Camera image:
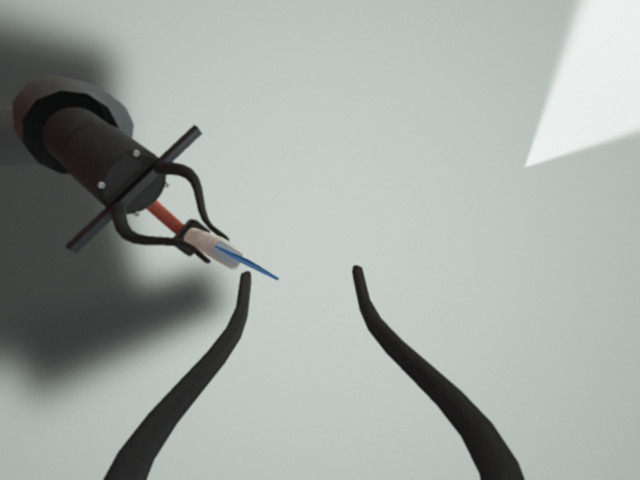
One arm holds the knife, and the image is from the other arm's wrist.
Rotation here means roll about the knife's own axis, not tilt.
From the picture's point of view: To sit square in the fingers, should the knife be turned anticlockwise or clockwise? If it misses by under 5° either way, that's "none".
clockwise
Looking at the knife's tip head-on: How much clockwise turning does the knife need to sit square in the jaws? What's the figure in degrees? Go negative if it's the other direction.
10
